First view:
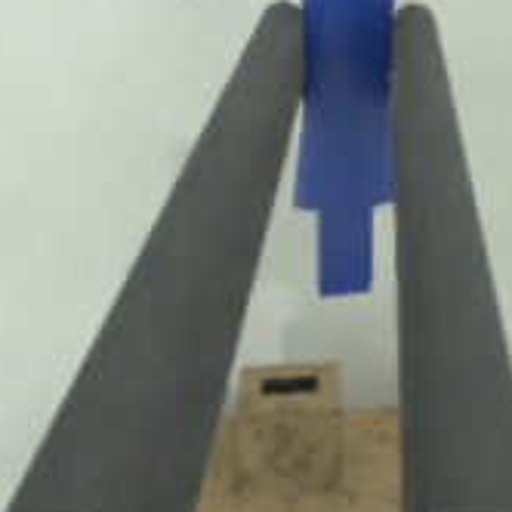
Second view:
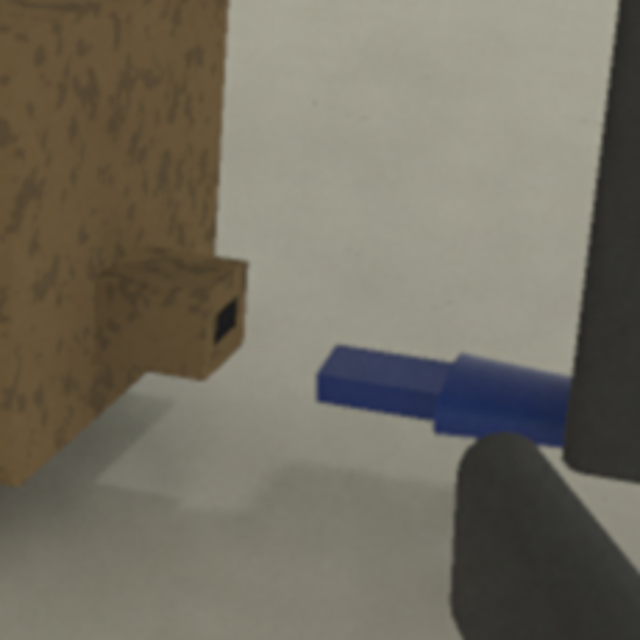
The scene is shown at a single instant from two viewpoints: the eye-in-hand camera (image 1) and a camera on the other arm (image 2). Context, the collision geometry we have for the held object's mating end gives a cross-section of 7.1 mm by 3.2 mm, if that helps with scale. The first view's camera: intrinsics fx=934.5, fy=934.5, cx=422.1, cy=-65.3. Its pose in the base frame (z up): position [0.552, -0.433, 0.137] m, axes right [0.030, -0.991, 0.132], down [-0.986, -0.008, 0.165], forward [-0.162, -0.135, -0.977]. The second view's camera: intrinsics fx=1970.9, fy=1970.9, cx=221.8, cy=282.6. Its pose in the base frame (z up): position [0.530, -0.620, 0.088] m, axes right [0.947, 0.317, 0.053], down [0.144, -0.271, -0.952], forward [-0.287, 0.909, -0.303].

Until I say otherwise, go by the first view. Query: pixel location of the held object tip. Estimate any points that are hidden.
(343, 289)

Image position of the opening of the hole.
(289, 385)

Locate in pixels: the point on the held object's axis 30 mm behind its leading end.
(347, 74)

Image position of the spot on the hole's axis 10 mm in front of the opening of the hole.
(290, 317)

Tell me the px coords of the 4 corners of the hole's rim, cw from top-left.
(261, 379), (317, 375), (318, 392), (260, 396)

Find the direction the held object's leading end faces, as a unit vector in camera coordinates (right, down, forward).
[-0.03, 0.99, 0.16]

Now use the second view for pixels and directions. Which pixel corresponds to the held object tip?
(325, 372)

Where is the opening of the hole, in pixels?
(226, 319)

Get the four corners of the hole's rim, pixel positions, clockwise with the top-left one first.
(215, 314), (238, 293), (236, 325), (214, 346)

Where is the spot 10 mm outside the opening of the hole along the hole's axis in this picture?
(317, 334)

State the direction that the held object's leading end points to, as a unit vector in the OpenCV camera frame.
[-0.95, -0.14, 0.29]

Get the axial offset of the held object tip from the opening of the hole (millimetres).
12.9 mm

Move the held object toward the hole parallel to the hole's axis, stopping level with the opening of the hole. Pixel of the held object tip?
(203, 352)

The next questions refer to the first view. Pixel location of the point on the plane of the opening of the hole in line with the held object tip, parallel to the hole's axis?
(342, 376)

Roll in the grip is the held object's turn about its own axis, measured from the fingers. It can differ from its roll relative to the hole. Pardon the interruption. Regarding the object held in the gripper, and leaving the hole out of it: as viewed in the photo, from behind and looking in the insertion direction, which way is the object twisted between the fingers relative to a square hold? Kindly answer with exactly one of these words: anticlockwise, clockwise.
anticlockwise

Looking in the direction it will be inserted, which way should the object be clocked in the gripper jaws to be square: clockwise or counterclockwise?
Clockwise

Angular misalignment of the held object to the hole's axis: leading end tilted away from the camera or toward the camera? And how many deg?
0°

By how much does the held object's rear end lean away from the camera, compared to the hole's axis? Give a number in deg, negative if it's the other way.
0

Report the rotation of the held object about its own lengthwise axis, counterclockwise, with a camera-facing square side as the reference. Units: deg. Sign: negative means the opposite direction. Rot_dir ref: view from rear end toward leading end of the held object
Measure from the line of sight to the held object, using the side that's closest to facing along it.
10

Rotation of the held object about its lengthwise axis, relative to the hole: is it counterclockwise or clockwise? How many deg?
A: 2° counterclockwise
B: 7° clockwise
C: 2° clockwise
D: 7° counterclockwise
D

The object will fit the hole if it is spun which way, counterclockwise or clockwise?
clockwise

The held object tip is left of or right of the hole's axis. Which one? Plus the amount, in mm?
Right, 7.0 mm

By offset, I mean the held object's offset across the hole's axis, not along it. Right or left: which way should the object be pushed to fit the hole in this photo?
It should be pushed to the left.

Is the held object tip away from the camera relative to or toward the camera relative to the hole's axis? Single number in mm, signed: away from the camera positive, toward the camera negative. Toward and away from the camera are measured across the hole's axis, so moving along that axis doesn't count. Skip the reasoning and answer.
1.6

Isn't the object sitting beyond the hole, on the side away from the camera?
Yes

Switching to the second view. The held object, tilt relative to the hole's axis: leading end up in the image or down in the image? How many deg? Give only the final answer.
0°
